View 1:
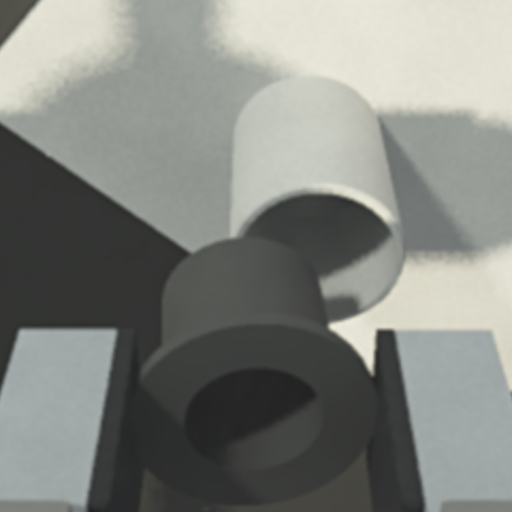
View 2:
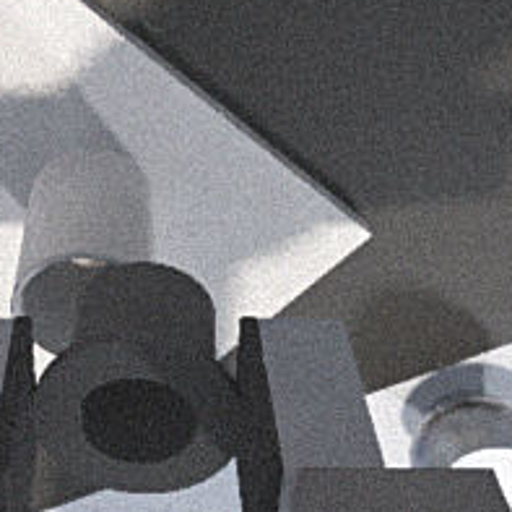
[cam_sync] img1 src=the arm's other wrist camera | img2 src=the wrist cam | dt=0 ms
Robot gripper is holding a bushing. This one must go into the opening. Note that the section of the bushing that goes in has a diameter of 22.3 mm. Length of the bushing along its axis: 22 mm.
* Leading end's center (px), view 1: [242, 302]
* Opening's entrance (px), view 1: [317, 258]
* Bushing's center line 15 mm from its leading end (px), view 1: [250, 380]
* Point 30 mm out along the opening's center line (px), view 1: [331, 418]
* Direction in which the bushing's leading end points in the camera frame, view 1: [-0.07, -0.48, 0.87]
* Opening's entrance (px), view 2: [84, 312]
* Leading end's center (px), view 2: [147, 316]
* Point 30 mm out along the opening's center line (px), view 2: [73, 458]
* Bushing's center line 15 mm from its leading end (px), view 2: [140, 386]
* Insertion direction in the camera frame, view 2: [0.00, -0.49, 0.87]
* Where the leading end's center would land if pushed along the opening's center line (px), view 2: [146, 295]
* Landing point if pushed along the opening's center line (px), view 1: [243, 278]
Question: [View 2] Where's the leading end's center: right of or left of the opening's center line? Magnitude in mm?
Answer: 10 mm right
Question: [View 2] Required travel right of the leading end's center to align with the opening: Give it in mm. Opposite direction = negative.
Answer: -10
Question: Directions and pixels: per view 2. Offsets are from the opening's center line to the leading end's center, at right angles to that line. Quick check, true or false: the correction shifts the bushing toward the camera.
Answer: False
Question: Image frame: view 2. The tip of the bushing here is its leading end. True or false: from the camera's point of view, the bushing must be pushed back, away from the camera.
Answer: True
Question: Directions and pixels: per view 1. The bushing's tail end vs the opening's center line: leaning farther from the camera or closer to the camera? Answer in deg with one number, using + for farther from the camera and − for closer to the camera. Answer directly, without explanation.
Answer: 0
